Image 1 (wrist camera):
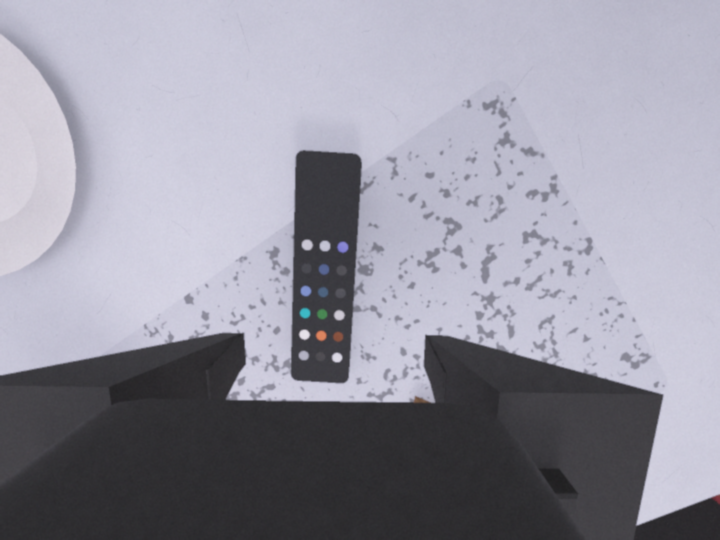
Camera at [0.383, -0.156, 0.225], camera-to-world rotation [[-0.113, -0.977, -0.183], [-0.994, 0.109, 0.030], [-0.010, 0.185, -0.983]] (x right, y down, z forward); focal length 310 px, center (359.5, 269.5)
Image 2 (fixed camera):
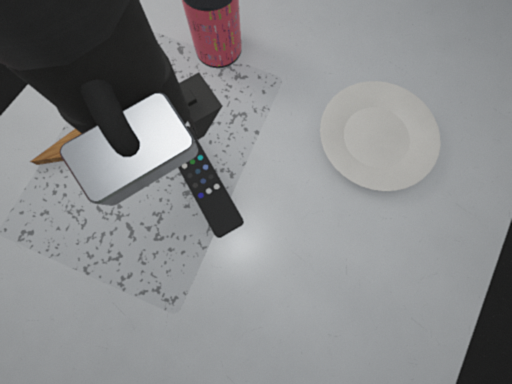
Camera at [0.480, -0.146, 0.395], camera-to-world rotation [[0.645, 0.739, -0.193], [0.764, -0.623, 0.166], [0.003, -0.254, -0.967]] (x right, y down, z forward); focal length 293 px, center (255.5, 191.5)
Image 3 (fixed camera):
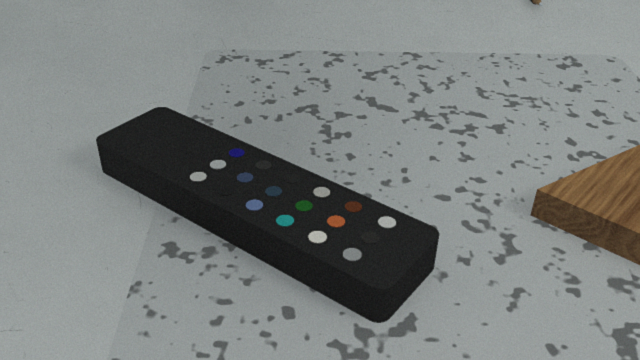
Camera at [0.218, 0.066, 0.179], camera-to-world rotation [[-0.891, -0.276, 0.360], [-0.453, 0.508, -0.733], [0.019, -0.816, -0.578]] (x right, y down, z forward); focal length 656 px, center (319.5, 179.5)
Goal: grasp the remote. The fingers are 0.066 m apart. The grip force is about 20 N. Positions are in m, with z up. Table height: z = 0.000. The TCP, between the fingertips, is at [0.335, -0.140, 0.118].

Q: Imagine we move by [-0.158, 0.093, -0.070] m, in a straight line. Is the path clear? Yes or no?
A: No
